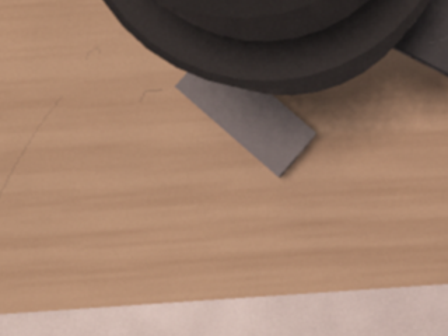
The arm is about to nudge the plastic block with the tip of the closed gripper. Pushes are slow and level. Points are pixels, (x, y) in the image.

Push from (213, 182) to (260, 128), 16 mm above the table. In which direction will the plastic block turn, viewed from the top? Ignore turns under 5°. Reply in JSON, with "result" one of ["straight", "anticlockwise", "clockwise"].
{"result": "anticlockwise"}
